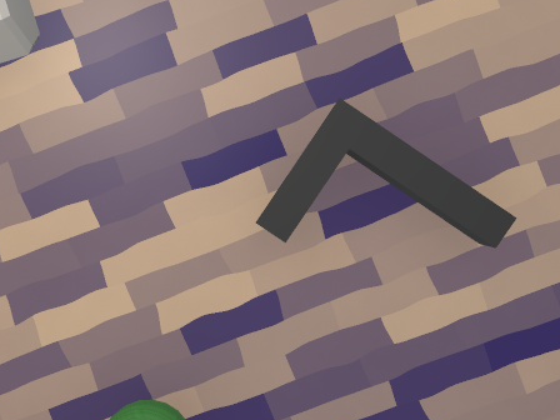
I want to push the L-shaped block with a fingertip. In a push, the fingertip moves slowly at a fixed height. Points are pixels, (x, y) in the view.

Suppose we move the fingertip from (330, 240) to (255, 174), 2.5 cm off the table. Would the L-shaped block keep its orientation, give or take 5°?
No
